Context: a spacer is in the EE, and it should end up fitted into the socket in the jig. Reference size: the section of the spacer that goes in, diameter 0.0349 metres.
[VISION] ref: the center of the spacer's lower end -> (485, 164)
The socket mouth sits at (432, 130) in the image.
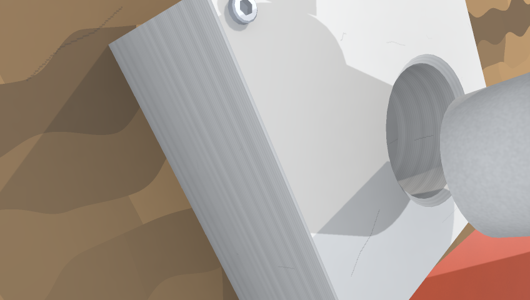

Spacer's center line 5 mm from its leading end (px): (506, 159)
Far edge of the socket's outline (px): (466, 131)
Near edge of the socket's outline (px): (391, 129)
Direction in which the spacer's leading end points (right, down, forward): [-0.54, 0.21, 0.82]
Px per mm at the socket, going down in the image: 3.8
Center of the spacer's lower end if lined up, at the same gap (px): (484, 128)
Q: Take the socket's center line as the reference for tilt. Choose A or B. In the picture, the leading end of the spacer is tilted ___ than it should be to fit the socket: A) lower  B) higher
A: A
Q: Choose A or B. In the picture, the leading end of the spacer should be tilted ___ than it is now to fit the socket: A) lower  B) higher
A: B
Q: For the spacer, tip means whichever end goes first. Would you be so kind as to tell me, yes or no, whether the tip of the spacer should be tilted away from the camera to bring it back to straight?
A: No
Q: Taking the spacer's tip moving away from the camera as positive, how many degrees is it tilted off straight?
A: 4°
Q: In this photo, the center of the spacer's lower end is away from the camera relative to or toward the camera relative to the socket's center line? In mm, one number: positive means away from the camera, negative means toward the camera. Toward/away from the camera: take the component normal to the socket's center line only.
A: 0.6
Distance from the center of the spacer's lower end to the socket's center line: 8.5 mm
